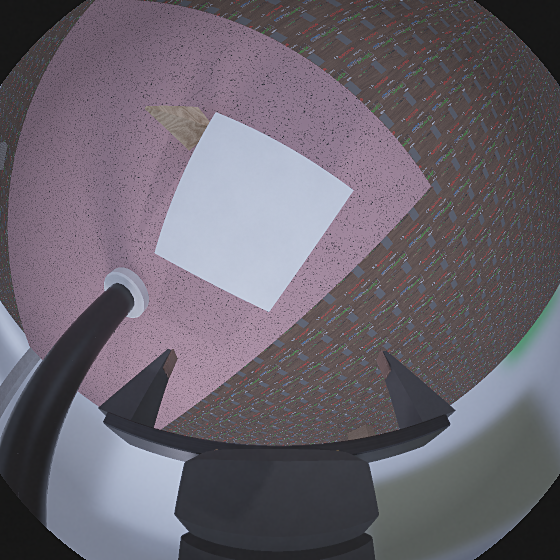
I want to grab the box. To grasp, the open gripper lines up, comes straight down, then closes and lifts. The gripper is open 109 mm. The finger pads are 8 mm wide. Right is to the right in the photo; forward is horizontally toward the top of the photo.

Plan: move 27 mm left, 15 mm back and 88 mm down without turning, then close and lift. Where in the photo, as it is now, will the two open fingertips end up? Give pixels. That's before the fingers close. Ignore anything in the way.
[190, 293] and [308, 294]

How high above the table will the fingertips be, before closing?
100 mm

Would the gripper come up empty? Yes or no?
Yes

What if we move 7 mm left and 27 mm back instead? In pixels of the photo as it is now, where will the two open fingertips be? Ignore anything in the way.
[179, 381] and [354, 385]

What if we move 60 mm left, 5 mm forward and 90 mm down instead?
[156, 272] and [271, 272]
